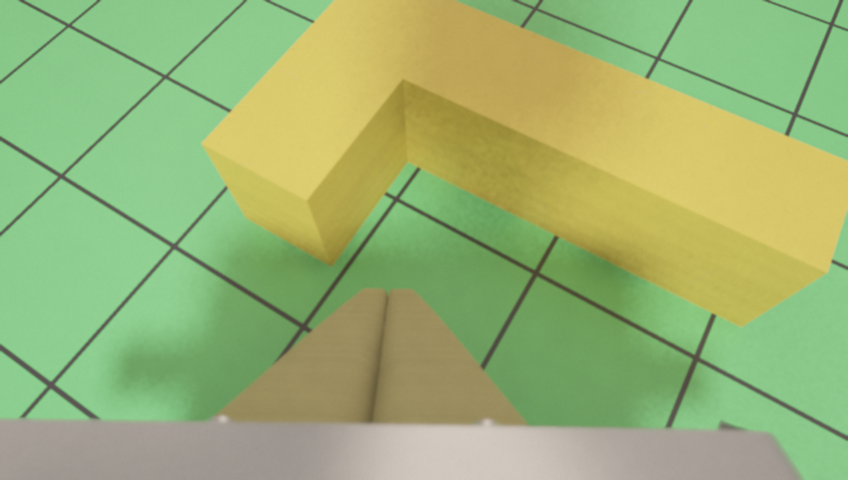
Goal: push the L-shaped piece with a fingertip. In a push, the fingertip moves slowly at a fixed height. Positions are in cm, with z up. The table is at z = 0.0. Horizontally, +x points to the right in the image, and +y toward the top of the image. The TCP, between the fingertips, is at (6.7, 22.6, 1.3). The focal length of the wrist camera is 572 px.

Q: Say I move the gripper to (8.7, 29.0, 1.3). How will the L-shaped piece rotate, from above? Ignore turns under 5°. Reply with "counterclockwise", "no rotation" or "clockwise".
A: clockwise

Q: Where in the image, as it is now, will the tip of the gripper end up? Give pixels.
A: (464, 98)

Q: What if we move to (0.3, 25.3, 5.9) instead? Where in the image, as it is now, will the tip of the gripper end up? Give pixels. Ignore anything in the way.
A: (23, 91)

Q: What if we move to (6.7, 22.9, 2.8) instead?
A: (384, 279)

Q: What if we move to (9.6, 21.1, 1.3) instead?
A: (518, 381)

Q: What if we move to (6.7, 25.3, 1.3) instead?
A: (391, 213)
